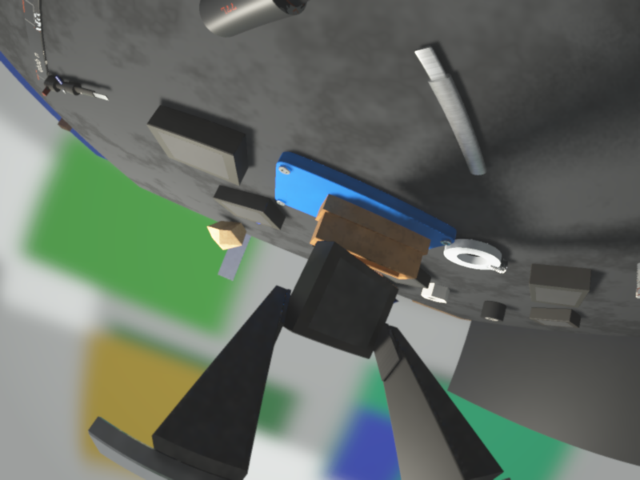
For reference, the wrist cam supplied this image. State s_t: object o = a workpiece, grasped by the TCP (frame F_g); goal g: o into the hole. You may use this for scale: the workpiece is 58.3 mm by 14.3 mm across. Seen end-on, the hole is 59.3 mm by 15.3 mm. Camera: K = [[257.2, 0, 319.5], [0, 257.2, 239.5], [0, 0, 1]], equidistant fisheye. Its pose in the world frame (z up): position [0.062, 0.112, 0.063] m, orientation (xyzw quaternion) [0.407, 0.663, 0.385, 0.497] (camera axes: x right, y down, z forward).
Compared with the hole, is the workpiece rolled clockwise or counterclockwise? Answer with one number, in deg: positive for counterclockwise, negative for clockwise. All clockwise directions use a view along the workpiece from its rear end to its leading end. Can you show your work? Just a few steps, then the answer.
Across its leading end, its midline runs from (326, 241) to (389, 286)
Matched to the hole, that would run from (316, 243) to (403, 287)
So it's rolled about 27° clockwise
Answer: -27

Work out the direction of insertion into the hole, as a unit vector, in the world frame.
[0.00, 0.00, -1.00]

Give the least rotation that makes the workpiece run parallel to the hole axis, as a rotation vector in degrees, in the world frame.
[-5, 3, 0]

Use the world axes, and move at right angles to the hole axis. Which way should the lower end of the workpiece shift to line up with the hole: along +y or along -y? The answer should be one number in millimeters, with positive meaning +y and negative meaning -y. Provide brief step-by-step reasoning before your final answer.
Move right ≈ -0.8 mm, along [-0.30, 0.96, 0.00]
Move to the far side ≈ 12.3 mm, along [0.96, 0.30, 0.00]
y: -0.8 × 0.96 + 12.3 × 0.3 = 2.9 mm
Answer: 2.9

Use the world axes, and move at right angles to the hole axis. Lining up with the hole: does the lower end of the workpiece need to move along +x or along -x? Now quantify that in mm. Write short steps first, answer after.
Move right ≈ -0.8 mm, along [-0.30, 0.96, 0.00]
Move to the far side ≈ 12.3 mm, along [0.96, 0.30, 0.00]
x: -0.8 × -0.3 + 12.3 × 0.96 = 12.0 mm
Answer: +x, 12.0 mm

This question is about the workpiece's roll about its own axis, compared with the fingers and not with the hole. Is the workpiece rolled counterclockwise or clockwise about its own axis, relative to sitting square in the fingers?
clockwise

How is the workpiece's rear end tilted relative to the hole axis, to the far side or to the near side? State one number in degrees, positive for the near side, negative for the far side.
4

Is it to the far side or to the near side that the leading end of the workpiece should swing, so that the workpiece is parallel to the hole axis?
near side

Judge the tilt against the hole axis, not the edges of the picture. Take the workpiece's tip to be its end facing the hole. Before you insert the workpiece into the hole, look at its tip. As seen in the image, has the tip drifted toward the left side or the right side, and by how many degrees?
The right side, 4 degrees
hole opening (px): (362, 261)
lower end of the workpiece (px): (362, 266)
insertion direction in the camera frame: [0.35, -0.91, 0.21]
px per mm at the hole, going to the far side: 0.3
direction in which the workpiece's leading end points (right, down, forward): [0.42, -0.87, 0.27]
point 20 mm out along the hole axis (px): (351, 292)
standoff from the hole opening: 5.4 mm
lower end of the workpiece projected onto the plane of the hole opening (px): (365, 257)
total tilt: 6°
